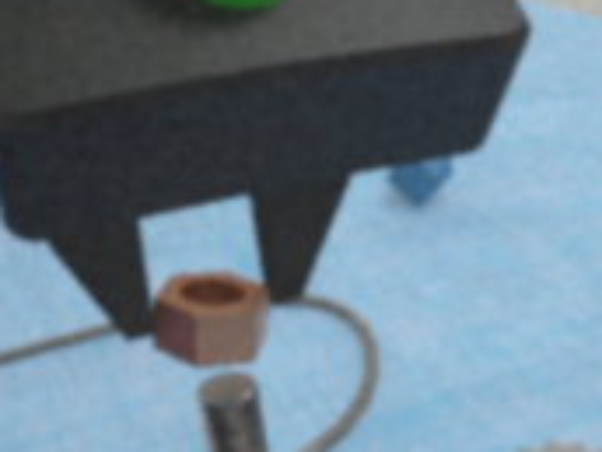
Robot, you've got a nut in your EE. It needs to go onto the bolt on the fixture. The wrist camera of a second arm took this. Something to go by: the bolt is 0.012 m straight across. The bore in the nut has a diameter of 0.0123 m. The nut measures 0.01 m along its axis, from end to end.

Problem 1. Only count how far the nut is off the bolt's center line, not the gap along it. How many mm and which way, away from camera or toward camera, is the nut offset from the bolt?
3.7 mm away from the camera.
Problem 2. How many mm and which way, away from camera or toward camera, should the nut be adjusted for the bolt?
3.7 mm toward the camera.
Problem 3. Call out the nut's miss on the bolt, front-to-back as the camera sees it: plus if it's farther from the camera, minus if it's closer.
+3.7 mm
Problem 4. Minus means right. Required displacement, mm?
-1.6 mm
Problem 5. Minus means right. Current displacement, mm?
1.6 mm
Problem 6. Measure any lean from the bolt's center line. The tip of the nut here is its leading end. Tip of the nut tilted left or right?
Left
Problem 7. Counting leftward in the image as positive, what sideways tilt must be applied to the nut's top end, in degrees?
11°
